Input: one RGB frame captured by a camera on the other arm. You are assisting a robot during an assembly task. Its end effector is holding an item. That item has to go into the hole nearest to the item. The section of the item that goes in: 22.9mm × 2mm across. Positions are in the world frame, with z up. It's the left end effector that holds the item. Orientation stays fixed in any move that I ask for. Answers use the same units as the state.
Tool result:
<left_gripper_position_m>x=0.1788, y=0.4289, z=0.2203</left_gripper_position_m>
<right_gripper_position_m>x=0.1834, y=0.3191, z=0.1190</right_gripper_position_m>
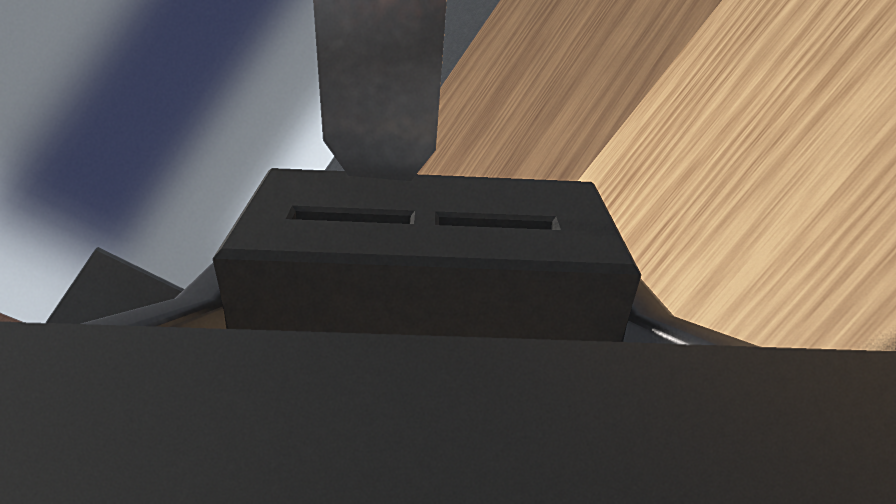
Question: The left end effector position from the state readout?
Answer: x=0.1788, y=0.4289, z=0.2203
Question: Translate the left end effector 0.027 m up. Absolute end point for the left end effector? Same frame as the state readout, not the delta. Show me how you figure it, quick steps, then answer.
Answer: Now at x=0.1788, y=0.4289, z=0.2203
Move by x=0.0000, y=0.0000, z=0.0270
x: 0.1788 + 0.0000 = 0.1788
y: 0.4289 + 0.0000 = 0.4289
z: 0.2203 + 0.0270 = 0.2473
Answer: x=0.1788, y=0.4289, z=0.2473
